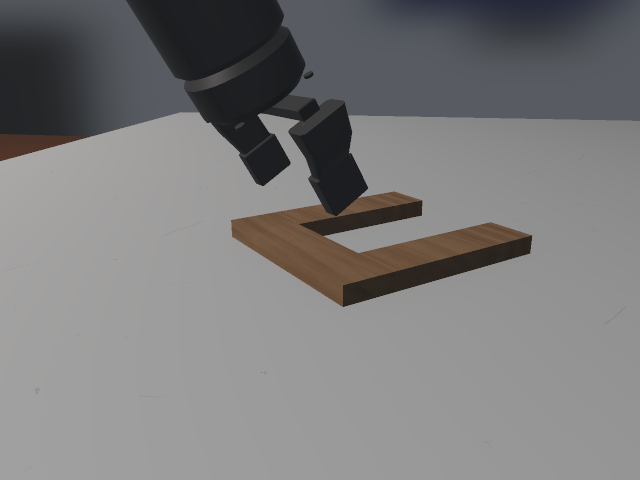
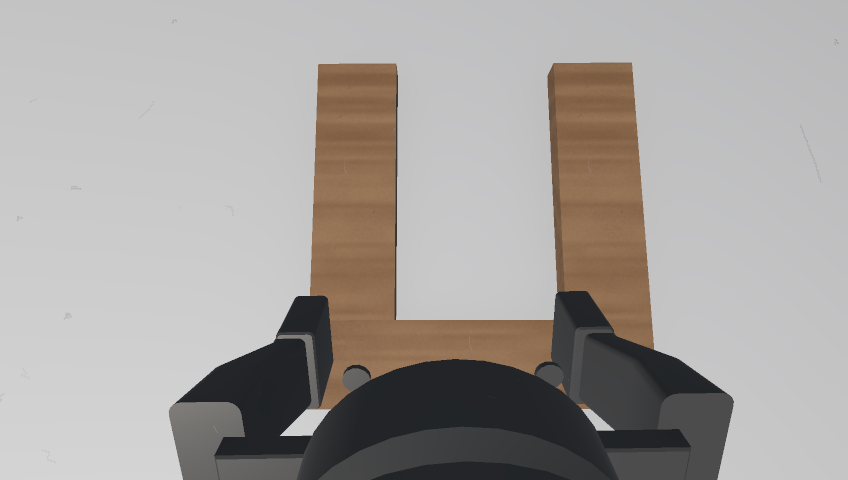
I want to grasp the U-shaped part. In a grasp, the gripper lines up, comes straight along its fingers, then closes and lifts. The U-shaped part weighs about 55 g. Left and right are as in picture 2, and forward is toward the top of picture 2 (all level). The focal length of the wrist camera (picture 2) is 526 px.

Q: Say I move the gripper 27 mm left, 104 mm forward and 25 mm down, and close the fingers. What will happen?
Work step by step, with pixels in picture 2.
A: Open fingertips: (280, 47) and (452, 44)
Their height above the table: 11 mm
Way in: clear.
The fingers overlap it by 5 mm from their tips.
Width at the pads: 28 mm
Once gripped, the pads press on it head-on.
Weight: about 55 g
Center of mass: (477, 253)
The pads can hold that.
Answer: It's held firmly, and lifts cleanly.
